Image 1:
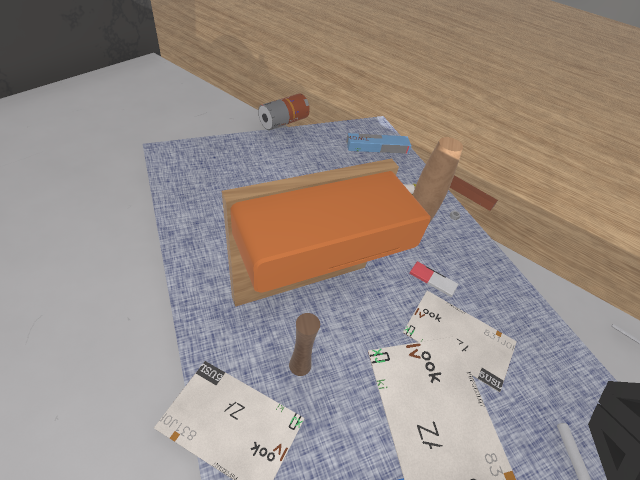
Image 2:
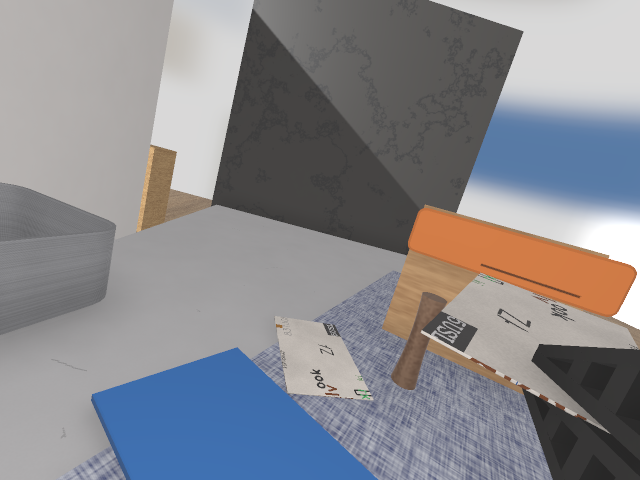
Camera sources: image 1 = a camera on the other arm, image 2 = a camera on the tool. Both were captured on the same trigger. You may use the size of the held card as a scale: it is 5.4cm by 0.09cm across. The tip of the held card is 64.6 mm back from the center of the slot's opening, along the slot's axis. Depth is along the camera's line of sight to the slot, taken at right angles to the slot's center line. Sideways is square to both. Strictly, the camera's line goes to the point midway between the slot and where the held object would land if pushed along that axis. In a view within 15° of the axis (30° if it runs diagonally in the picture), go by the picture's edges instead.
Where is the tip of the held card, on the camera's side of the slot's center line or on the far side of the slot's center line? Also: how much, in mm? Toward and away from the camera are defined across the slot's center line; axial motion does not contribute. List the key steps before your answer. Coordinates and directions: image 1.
Image 1: tip at (412, 343), slot at (365, 258)
Image 2: tip at (545, 298), slot at (527, 280)
Let g be the gap along the axis, d the offset away from image 1's camera, and s the offset to the right in image 1
s ≈ -3.6 mm
In image 1 it looks 54.2 mm out along the axis: 0.87 g + 0.48 d = 54.2
In image 2 it looks 9.7 mm out along the axis: 0.24 g + 0.82 d + 0.51 s = 9.7
Solving: g = 65.0 mm, d = -5.0 mm
=> 5.0 mm to the camera's side
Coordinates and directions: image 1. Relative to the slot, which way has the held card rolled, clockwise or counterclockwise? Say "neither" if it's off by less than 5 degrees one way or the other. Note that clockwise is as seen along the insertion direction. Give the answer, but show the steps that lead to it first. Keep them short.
Across its tip, its midline runs from (370, 350) to (453, 336)
Matched to the slot, that would run from (370, 350) to (453, 336)
So it's rolled about 0°
=> neither
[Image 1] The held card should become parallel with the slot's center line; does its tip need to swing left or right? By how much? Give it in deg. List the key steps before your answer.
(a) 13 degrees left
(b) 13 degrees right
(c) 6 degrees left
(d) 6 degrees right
Tip at (412, 343)
50 mm back along its center line: (447, 441)
If it were straight, that would be at (468, 432)
The difference has a component of 22.9 px left
At about 2.05 px/mm, that's 22.9 / 2.05 = 11.2 mm
Its tail end leans asin(11.2 / 50) = 13° that way, so its tip points right
=> a
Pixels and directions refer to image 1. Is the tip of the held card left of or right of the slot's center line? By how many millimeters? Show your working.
Tip at (412, 343), slot at (365, 258)
Gap along the axis ≈ 64.6 mm
Pushed straight in, it lands at (359, 258)
Its miss has a component of 5.5 px left
Scale that way ≈ 1.51 px/mm
Offset = 5.5 / 1.51 = 3.6 mm
=> 3.6 mm left
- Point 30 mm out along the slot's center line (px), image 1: (388, 293)
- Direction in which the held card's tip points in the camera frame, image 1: [-0.21, -0.81, 0.55]
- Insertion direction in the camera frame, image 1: [-0.41, -0.71, 0.57]
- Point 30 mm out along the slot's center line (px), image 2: (539, 290)
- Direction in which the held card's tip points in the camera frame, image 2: [0.63, -0.09, 0.77]
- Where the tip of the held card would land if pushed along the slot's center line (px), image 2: (519, 273)
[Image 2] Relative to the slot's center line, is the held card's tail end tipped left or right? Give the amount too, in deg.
13 degrees left
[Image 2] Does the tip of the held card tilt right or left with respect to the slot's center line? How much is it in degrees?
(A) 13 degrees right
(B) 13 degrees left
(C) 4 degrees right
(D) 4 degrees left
A
